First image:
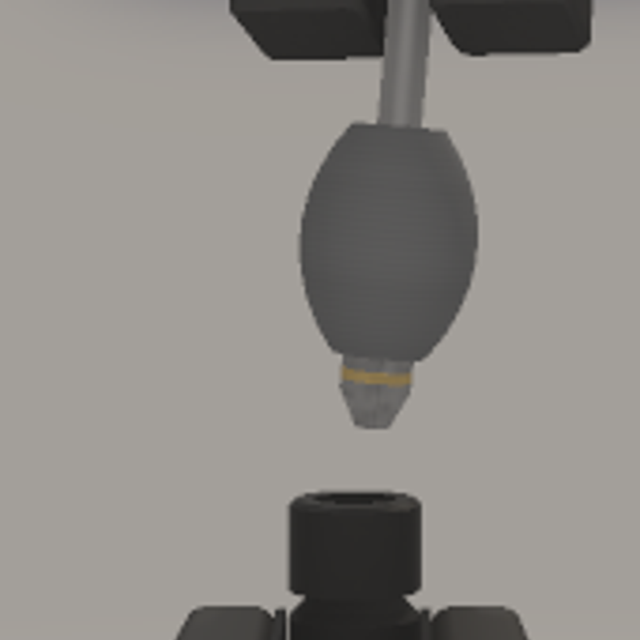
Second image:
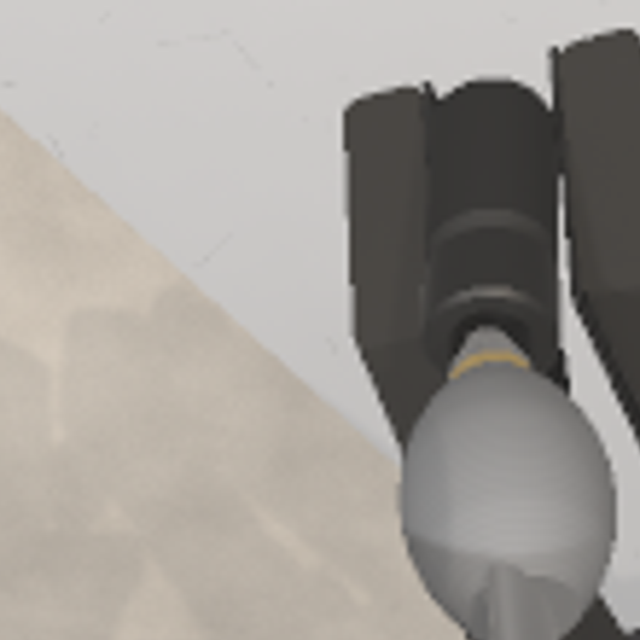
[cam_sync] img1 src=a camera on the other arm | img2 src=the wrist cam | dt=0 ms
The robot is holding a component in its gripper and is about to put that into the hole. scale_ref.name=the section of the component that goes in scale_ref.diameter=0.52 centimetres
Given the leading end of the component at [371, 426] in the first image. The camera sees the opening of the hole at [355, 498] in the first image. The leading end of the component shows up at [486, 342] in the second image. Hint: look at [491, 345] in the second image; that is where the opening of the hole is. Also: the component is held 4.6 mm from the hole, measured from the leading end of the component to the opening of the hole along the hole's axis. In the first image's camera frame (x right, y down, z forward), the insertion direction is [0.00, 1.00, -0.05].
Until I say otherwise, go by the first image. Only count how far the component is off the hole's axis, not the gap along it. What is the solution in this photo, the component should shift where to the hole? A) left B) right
A
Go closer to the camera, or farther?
Closer.
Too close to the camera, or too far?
Too far.
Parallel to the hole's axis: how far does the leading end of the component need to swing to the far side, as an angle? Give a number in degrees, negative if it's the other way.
-3
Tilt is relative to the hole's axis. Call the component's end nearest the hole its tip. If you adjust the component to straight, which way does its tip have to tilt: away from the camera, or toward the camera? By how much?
Toward the camera, 3 degrees
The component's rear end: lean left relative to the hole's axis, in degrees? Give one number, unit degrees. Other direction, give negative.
-5
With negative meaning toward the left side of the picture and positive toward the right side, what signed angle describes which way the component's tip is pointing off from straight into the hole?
-5°
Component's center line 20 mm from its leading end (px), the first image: [396, 151]
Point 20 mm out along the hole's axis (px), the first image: [355, 212]
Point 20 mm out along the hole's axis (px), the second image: [489, 575]
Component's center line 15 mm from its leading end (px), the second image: [510, 522]
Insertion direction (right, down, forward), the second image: [0.00, -0.81, 0.58]
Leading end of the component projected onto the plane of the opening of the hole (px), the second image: [487, 293]
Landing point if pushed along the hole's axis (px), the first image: [371, 490]
